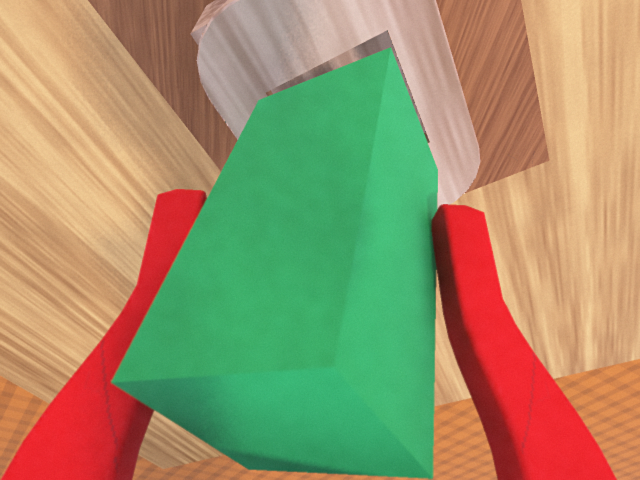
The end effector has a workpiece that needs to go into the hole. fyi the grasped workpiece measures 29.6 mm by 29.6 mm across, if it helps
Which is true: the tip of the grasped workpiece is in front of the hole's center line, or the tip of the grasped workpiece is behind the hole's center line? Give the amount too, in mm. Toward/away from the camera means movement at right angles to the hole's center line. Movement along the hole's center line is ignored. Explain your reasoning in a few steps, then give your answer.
Tip at (350, 135), hole at (351, 118)
Gap along the axis ≈ 13.4 mm
Pushed straight in, it lands at (346, 108)
Its miss has a component of 11.4 px toward the viewer
Scale that way ≈ 3.85 px/mm
Offset = 11.4 / 3.85 = 3.0 mm
Answer: In front, 3.0 mm
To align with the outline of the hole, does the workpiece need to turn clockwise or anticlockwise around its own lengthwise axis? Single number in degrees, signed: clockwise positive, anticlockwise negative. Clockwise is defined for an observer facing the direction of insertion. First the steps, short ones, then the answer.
Across its tip, its midline runs from (292, 154) to (416, 114)
Matched to the hole, that would run from (292, 154) to (416, 114)
So it's rolled about 0°
Answer: 0
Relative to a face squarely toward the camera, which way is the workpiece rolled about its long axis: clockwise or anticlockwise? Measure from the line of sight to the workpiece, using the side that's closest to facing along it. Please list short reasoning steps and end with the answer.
Across its tip, its midline runs from (292, 154) to (416, 114)
Square to the camera, that would run from (284, 119) to (417, 151)
So it's rolled about 36° anticlockwise
Answer: Anticlockwise
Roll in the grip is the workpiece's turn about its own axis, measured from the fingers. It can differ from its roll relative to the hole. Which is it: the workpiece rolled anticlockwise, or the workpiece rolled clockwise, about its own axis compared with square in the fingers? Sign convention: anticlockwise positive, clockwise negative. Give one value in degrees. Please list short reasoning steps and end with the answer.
Across its tip, its midline runs from (292, 154) to (416, 114)
Square in the fingers, that would run from (283, 123) to (418, 148)
So it's rolled about 32° anticlockwise
Answer: +32
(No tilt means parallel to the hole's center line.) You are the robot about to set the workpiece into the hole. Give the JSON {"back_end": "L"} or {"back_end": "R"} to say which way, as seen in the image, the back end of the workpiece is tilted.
{"back_end": "L"}
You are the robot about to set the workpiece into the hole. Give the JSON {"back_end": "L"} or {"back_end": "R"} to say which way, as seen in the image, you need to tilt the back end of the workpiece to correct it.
{"back_end": "R"}
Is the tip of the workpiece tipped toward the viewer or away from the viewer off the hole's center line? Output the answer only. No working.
Toward
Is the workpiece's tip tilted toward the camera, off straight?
Yes.
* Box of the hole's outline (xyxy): [265, 30, 429, 187]
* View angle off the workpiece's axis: 35°
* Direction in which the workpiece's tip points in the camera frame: [0.18, -0.73, 0.66]
